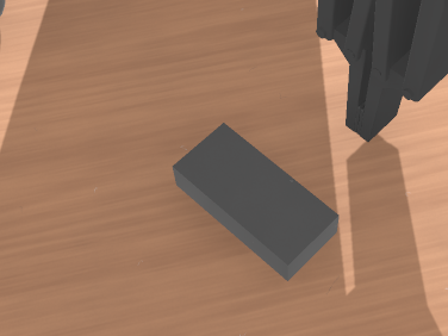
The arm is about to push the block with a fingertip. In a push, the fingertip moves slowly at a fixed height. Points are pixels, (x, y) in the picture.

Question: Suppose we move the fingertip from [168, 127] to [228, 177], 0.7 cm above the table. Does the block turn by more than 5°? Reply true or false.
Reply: false
